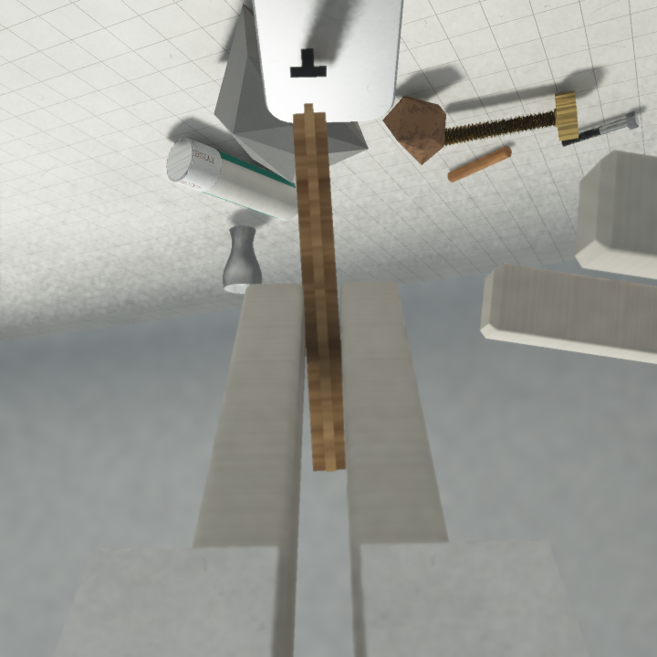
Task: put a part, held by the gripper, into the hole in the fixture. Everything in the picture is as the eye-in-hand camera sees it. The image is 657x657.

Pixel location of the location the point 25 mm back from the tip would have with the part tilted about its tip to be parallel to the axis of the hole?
(309, 197)
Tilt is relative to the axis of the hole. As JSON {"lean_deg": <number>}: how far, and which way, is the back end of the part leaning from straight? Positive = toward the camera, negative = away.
{"lean_deg": -20}
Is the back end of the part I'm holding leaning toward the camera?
No.
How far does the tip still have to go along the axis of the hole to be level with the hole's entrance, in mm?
7.1 mm
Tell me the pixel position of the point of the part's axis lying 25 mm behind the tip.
(315, 214)
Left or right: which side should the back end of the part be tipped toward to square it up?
Left
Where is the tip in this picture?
(308, 110)
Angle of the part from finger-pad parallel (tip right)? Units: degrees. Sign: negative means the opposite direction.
-2
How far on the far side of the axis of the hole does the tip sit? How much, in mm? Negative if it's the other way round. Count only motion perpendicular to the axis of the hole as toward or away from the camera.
+7.4
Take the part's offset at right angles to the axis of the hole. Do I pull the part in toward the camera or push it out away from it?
Pull it in toward the camera, 7.4 mm.
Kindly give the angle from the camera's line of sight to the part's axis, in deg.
66
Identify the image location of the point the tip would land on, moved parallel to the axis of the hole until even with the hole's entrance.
(308, 87)
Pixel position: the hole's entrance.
(307, 63)
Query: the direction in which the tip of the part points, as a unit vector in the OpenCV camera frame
[-0.06, -0.99, 0.13]
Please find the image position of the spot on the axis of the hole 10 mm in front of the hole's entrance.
(308, 96)
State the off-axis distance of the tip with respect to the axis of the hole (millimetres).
7.5
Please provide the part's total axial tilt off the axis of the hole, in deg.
20
